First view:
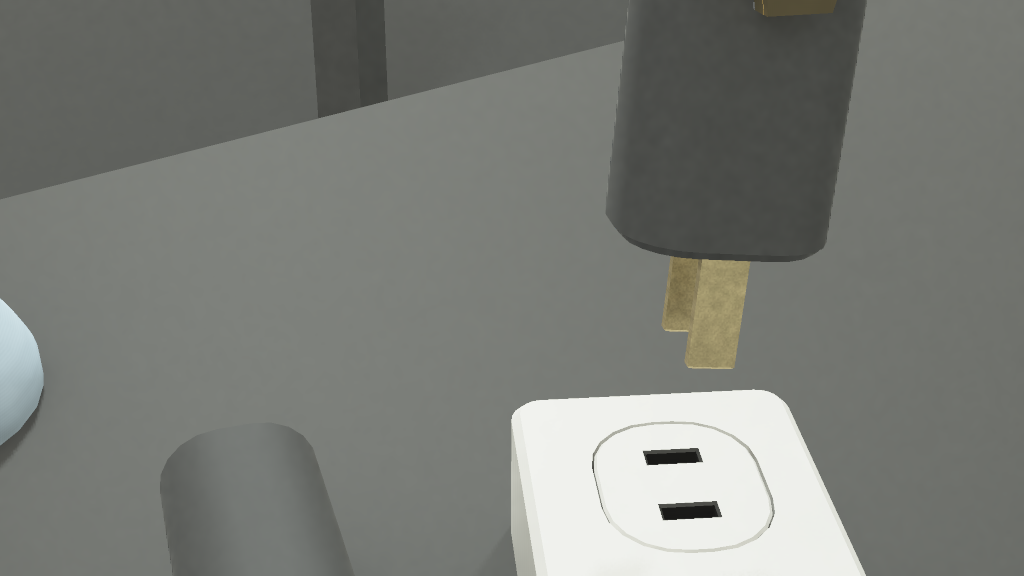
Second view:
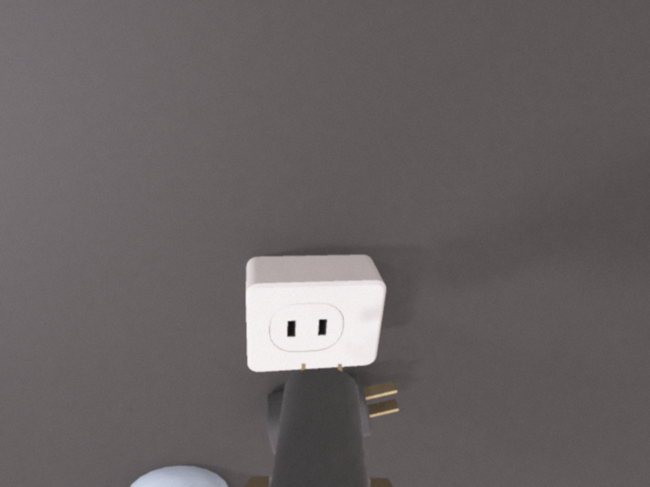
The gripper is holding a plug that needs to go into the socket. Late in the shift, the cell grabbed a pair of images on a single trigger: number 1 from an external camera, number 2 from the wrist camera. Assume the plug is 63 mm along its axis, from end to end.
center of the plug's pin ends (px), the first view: [696, 348]
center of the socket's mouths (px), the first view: [681, 482]
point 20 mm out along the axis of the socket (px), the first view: [690, 366]
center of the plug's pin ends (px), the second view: [321, 370]
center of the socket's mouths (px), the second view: [307, 328]
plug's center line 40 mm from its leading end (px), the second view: [320, 464]
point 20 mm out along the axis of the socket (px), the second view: [313, 362]
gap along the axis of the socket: 24.3 mm
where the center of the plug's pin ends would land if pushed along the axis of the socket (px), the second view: [312, 327]
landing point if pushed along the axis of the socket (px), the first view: [684, 493]

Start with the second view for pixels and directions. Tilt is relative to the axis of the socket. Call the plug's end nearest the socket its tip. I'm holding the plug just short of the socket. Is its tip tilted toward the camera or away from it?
Away from the camera.

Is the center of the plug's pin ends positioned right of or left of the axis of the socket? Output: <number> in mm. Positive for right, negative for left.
2.3

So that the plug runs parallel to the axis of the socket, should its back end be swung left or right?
right

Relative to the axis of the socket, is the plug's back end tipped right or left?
left

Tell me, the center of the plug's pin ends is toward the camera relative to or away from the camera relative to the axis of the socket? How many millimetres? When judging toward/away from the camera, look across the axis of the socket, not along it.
away, 0.5 mm

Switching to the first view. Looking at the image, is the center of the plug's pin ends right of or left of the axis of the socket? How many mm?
right, 0.6 mm

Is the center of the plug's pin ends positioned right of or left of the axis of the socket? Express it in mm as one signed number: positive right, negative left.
0.6

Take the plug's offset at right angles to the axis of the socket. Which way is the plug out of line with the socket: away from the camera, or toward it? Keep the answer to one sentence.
It is out of line toward the camera.

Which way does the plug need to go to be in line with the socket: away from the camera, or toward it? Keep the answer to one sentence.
It needs to go away from the camera.
